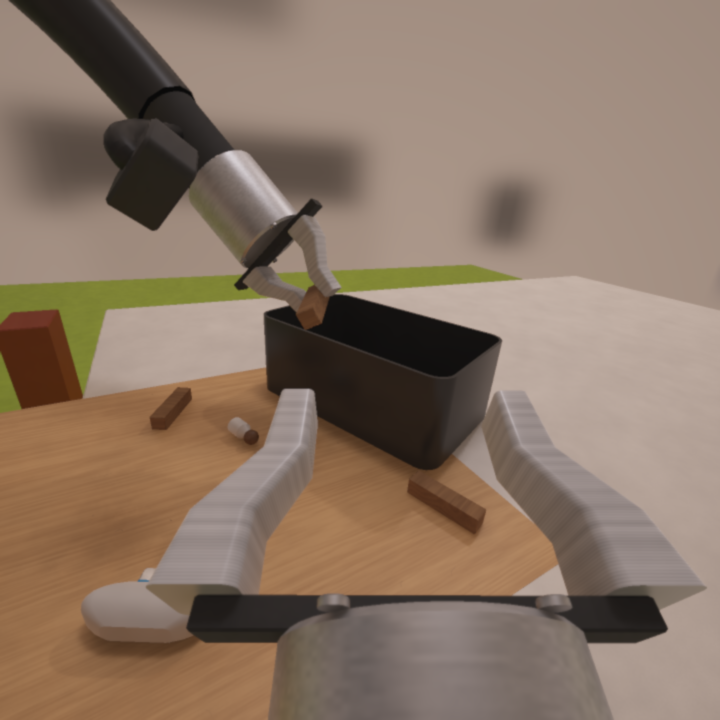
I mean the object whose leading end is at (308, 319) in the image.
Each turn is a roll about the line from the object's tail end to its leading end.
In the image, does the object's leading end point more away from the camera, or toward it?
Toward
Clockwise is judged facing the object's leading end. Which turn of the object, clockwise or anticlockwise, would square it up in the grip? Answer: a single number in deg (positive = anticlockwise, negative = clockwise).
19
